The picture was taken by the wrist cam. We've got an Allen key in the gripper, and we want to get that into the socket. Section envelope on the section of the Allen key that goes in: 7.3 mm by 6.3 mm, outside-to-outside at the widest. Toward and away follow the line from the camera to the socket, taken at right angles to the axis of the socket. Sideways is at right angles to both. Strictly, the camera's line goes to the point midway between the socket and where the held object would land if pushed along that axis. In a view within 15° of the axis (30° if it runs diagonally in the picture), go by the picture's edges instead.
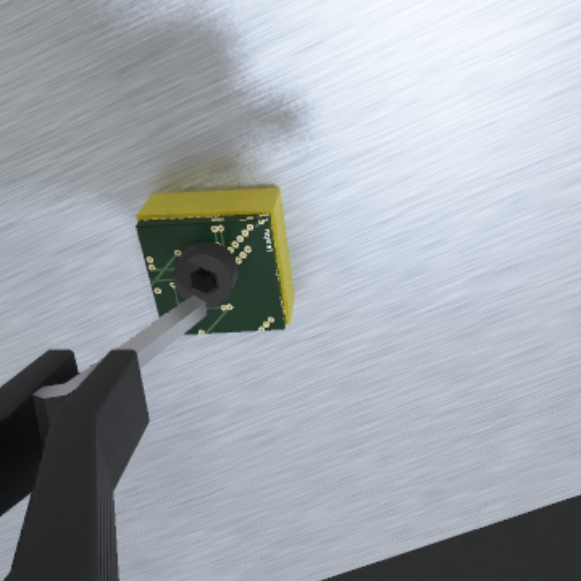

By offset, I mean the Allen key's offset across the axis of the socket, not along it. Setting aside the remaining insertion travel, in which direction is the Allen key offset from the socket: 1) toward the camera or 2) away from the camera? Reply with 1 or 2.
2
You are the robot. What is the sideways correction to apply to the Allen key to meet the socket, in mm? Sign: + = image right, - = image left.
-0.8 mm
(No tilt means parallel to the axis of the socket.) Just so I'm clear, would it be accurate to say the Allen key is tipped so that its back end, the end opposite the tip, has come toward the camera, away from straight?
Yes
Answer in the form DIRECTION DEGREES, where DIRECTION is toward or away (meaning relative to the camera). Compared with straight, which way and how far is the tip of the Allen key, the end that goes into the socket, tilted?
away 9
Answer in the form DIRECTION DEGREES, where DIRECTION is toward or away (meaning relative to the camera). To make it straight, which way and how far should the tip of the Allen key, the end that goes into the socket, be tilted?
toward 9
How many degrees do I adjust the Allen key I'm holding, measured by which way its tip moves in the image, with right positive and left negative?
-12°
